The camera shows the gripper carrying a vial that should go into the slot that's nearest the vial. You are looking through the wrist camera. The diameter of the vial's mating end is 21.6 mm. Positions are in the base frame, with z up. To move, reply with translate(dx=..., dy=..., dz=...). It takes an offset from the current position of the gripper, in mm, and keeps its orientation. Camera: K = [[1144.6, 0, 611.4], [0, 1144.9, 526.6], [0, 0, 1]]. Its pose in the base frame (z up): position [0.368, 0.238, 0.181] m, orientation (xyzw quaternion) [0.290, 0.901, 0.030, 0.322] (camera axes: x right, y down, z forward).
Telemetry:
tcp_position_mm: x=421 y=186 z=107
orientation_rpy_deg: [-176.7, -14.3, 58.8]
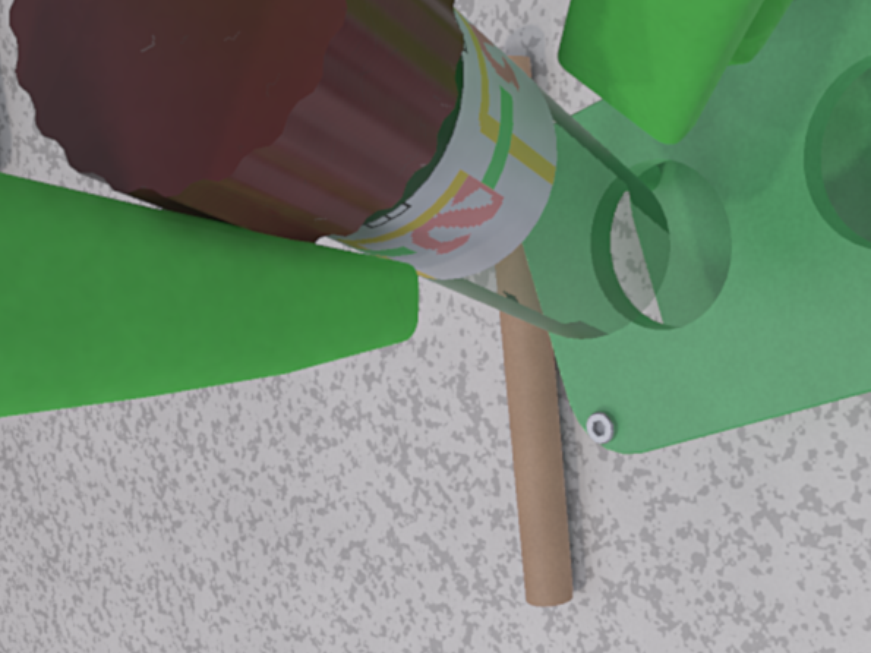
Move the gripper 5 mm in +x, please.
translate(dx=5, dy=0, dz=0)
